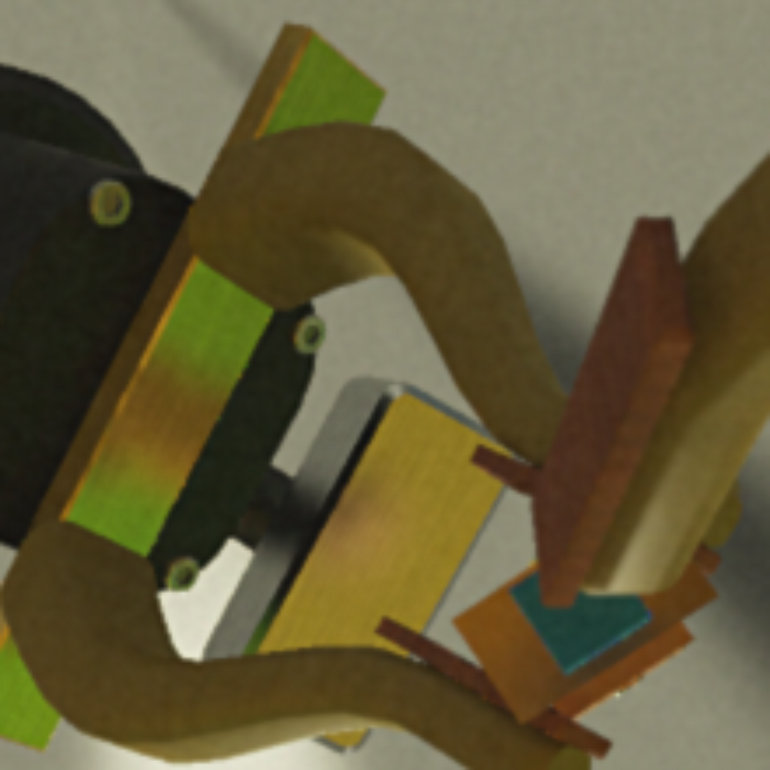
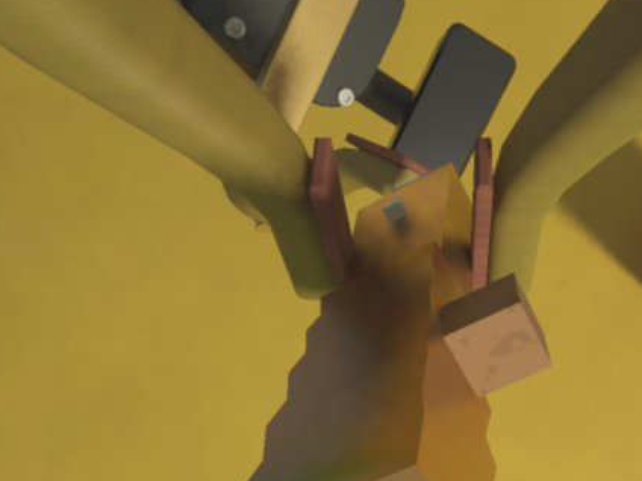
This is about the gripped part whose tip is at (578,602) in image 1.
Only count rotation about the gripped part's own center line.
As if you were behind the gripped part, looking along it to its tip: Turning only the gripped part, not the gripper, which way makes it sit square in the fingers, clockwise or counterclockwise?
Clockwise

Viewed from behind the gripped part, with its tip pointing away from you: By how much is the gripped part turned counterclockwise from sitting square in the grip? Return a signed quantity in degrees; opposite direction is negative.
27

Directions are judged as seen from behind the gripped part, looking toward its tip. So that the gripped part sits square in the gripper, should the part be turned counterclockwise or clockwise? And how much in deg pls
27 degrees clockwise
